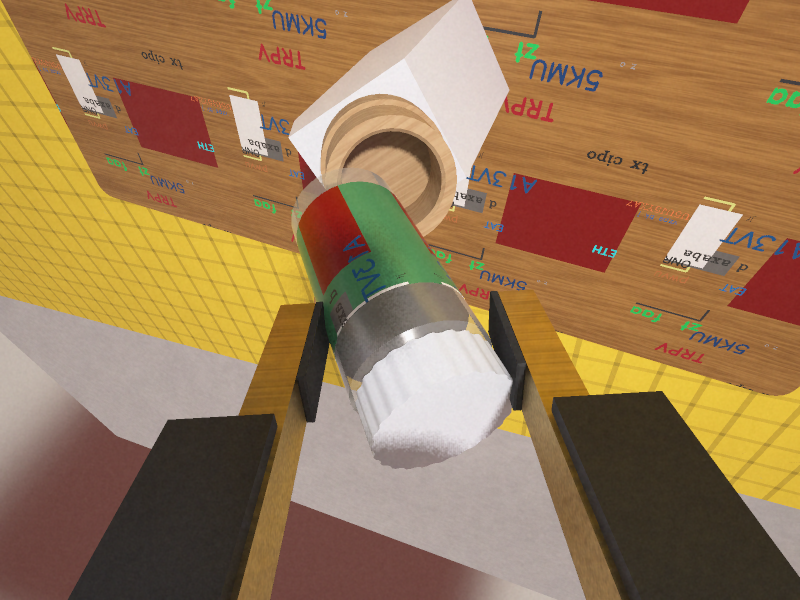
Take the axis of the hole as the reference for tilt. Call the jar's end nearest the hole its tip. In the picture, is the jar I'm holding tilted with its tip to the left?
Yes

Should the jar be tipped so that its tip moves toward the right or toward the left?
Its tip should move toward the right.

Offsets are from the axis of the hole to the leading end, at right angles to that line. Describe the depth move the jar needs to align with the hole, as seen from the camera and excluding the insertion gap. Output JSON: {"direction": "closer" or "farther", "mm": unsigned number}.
{"direction": "closer", "mm": 1.3}

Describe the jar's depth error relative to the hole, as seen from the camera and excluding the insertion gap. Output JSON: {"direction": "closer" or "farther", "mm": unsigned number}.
{"direction": "farther", "mm": 1.3}

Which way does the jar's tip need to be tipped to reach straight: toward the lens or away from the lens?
Away from the lens, by 15.1°.

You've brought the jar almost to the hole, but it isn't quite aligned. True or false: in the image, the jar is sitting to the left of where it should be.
True

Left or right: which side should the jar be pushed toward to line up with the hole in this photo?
right

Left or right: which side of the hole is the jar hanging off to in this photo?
left
